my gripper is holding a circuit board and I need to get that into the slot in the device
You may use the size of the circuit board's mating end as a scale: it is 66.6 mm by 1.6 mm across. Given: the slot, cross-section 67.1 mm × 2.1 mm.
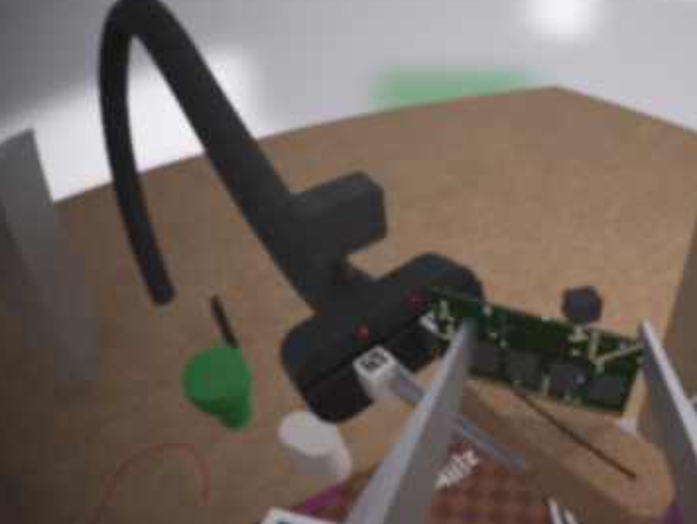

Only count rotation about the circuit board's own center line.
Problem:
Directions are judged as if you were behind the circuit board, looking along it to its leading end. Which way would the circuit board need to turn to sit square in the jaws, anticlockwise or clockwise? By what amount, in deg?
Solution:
14 degrees anticlockwise
